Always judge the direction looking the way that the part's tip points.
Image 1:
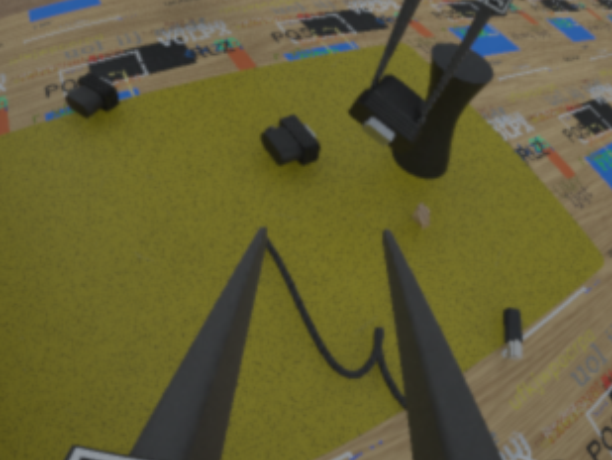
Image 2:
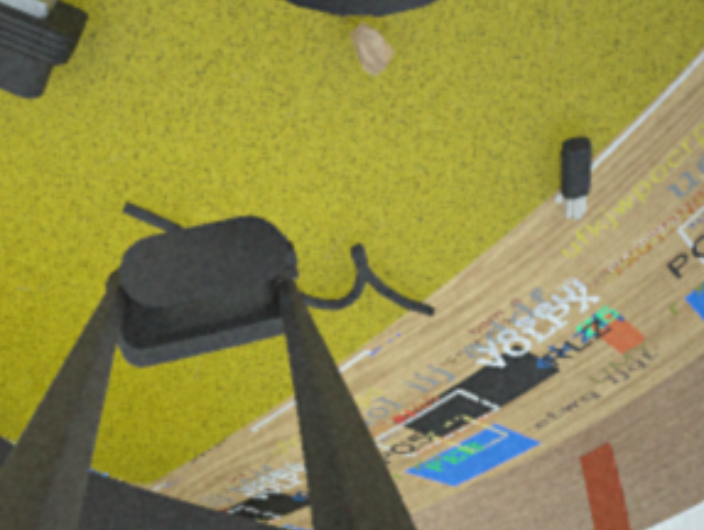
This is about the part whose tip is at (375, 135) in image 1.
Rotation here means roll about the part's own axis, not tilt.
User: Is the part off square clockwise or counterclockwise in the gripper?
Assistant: Counterclockwise
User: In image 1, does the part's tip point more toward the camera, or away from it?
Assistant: Toward
